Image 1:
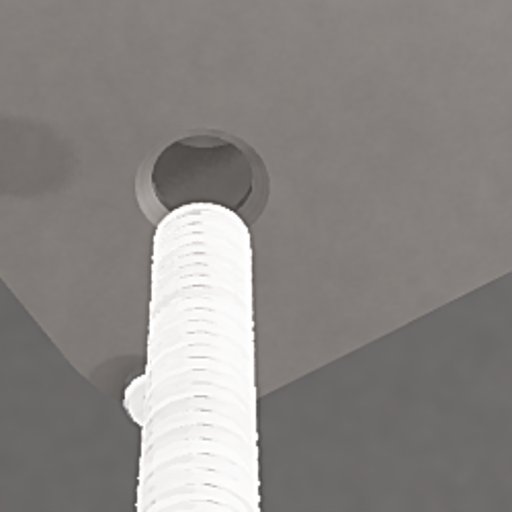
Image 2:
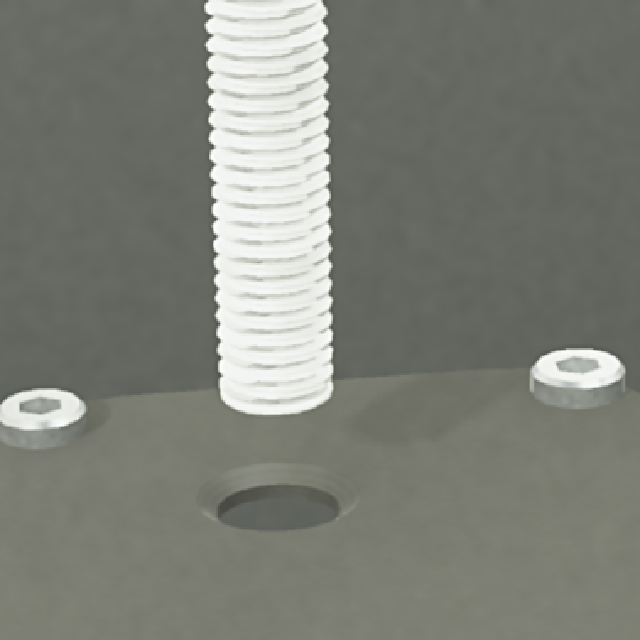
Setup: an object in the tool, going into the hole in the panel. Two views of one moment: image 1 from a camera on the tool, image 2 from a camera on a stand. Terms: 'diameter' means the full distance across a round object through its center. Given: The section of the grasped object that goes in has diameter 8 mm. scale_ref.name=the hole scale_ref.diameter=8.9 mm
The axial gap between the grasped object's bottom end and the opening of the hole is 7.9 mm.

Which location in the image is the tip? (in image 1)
(202, 241)
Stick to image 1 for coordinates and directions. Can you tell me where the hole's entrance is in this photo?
(202, 186)
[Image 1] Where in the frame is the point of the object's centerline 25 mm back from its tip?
(198, 474)
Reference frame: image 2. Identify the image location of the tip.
(276, 394)
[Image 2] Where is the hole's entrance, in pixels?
(277, 496)
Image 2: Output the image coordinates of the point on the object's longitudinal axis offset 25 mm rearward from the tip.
(267, 49)
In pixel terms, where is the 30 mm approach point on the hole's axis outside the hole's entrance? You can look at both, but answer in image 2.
(265, 91)
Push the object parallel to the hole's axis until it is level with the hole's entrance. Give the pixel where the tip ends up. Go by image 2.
(279, 497)
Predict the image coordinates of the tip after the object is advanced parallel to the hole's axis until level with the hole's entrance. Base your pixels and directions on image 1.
(203, 184)
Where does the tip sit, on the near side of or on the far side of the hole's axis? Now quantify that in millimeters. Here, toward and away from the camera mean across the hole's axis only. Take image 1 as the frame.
Near side, 0.2 mm
